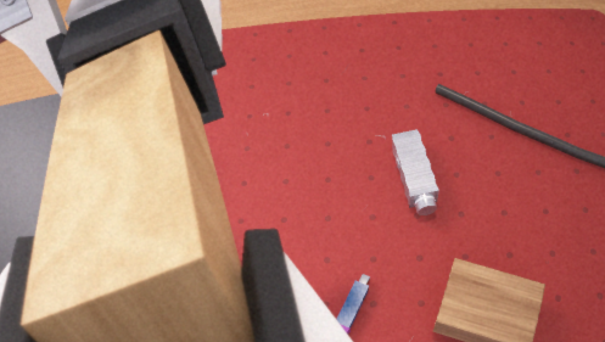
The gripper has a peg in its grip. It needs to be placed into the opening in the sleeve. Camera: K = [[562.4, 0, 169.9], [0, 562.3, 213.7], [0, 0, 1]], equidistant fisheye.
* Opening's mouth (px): (143, 88)
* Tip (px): (134, 93)
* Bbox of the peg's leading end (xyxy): [66, 30, 200, 151]
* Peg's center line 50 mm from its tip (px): (142, 209)
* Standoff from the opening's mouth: 0.9 mm
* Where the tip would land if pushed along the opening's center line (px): (134, 92)
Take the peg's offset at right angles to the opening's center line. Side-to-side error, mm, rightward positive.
-2.2 mm
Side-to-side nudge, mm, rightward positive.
2.2 mm
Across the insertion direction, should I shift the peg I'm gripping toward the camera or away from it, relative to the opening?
I should shift it toward the camera.
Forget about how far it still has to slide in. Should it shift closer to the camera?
Yes
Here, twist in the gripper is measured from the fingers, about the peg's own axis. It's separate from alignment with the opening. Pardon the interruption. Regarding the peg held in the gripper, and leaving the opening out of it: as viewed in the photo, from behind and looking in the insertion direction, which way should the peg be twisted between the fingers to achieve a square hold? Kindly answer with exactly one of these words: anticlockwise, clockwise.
clockwise
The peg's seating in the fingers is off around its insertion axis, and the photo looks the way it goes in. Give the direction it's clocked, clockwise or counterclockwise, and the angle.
counterclockwise, 23°
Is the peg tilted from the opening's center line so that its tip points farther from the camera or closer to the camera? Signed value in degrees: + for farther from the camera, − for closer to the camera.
1
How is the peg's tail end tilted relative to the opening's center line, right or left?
Right
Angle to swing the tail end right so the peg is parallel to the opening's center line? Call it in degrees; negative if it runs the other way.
-2
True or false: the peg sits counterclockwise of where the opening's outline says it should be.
True.
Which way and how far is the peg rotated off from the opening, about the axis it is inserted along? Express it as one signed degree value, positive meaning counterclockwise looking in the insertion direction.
+2°
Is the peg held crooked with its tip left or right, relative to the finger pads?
Left
